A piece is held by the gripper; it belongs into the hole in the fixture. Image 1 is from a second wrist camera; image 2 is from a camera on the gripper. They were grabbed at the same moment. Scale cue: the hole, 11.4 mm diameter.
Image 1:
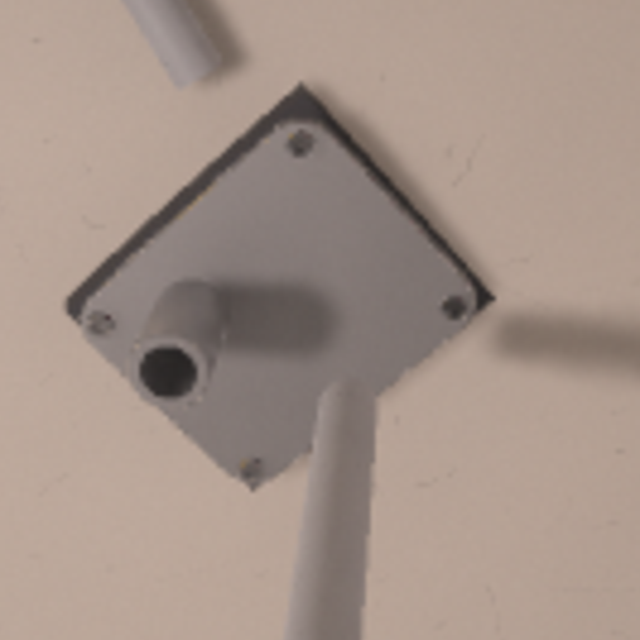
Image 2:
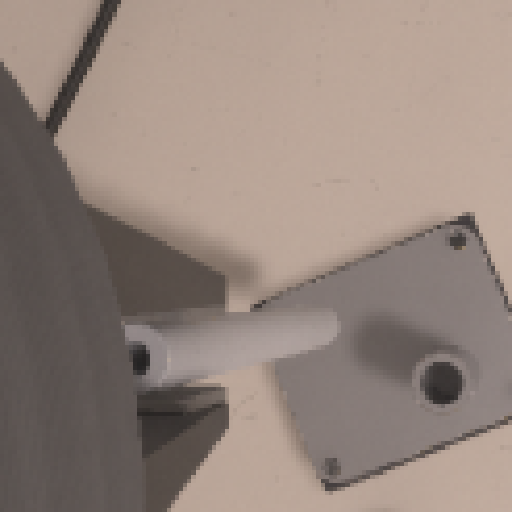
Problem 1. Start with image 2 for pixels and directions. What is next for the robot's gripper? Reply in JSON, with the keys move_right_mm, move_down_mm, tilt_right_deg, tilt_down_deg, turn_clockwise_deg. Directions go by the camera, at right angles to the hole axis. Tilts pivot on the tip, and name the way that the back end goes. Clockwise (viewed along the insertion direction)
{"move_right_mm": 31.6, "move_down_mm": 15.0, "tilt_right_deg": 0, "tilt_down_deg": 0, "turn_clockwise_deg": 0}
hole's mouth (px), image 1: (168, 372)
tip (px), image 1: (348, 405)
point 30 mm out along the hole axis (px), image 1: (139, 443)
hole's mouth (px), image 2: (442, 383)
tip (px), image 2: (318, 325)
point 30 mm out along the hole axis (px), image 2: (430, 394)
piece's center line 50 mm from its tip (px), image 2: (273, 334)
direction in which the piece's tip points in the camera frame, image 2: [0.16, 0.00, 0.99]
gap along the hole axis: 5.8 mm
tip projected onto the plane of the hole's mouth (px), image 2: (322, 325)
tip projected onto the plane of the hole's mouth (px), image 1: (350, 392)

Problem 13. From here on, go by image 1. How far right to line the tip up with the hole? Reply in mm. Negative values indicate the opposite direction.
-34.6

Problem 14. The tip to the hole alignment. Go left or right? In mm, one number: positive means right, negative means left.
-34.6
